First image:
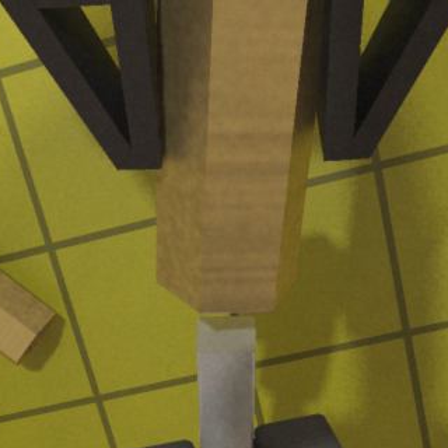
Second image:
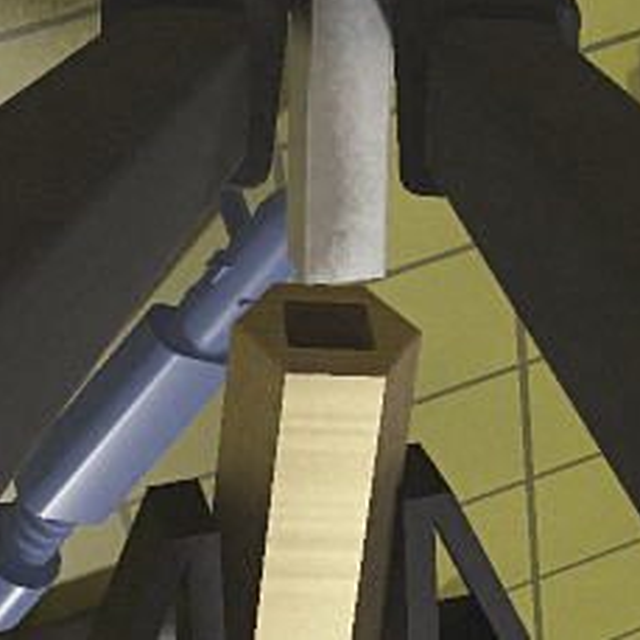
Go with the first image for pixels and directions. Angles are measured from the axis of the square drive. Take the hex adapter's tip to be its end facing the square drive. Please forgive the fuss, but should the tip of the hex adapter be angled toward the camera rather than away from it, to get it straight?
No

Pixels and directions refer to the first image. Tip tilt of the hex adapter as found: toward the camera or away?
As found, the tip is tilted 6° toward the camera.

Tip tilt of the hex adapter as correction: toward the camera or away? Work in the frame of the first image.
As correction, the tip should be tilted 6° away from the camera.

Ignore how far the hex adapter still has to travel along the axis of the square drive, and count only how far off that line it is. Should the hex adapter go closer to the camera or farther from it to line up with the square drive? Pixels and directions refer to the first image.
Closer

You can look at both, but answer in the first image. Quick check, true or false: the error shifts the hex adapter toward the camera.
False

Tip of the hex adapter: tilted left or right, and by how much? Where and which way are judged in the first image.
Left by 4°

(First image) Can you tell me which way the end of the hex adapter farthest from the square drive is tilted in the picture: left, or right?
Right

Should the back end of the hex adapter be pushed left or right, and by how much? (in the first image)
Left, 4°

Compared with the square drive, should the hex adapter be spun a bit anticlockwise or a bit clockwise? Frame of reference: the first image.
clockwise

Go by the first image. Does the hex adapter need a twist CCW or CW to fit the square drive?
It needs a 9° twist CW.

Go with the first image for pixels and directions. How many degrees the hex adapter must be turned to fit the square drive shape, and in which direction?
9° clockwise
